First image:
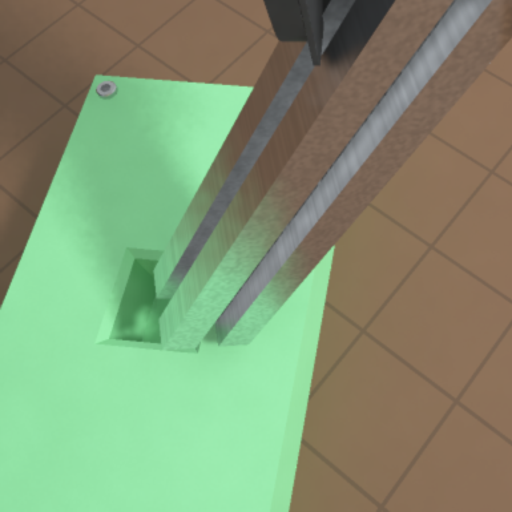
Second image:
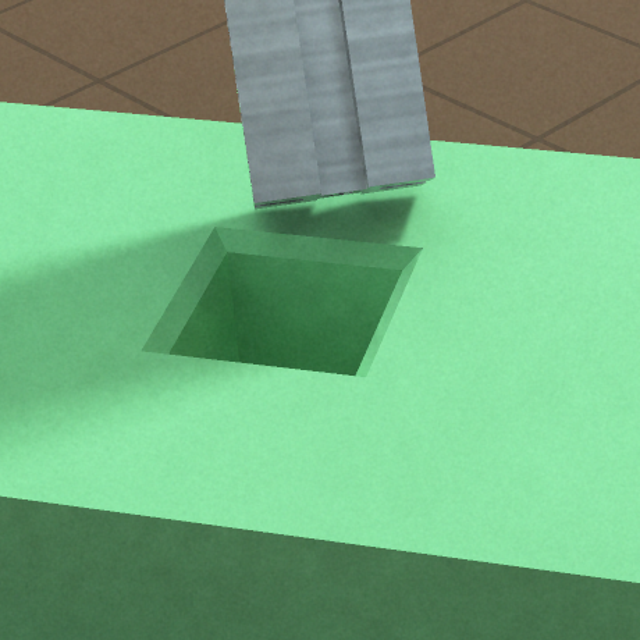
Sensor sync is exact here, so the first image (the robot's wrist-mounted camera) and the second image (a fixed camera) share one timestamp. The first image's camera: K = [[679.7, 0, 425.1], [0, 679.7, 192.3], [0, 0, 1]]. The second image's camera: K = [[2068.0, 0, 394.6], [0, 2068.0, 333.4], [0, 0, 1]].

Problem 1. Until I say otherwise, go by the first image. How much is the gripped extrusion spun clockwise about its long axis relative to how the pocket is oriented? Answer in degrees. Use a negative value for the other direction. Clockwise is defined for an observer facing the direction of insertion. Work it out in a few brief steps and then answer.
Across its tip, its midline runs from (157,309) to (242,306)
Matched to the pocket, that would run from (159,294) to (242,320)
So it's rolled about 21° counterclockwise
Final answer: -21

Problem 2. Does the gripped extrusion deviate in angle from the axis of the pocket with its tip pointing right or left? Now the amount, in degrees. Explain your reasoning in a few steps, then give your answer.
Tip at (201,307)
50 mm back along its center line: (284,188)
If it were straight, that would be at (116,213)
The difference has a component of 145.4 px right
At about 5.56 px/mm, that's 145.4 / 5.56 = 26.2 mm
Its top leans asin(26.2 / 50) = 32° that way, so its tip points left
Final answer: Left, 32 degrees

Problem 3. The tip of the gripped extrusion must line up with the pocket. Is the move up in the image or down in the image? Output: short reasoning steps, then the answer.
Tip at (201,307), pocket at (160,298)
Gap along the axis ≈ 6.1 mm
Pushed straight in, it lands at (208,315)
Its miss has a component of 17.5 px down in the image
Scale that way ≈ 3.98 px/mm
Offset = 17.5 / 3.98 = 4.4 mm
Final answer: Up

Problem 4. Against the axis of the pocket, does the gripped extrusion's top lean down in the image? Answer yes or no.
No
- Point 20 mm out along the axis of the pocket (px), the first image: (129,268)
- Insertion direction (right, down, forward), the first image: [0.00, 0.47, 0.88]
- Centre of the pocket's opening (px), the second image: (286,297)
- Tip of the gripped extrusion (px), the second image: (341,194)
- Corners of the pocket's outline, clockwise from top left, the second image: (225,237), (401,255), (352,364), (164,342)
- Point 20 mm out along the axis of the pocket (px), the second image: (271,142)
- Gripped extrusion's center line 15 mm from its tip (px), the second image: (322,63)
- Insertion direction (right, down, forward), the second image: [0.05, 0.81, 0.58]
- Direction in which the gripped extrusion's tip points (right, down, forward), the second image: [0.14, 0.99, 0.04]
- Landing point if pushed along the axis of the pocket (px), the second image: (344,238)
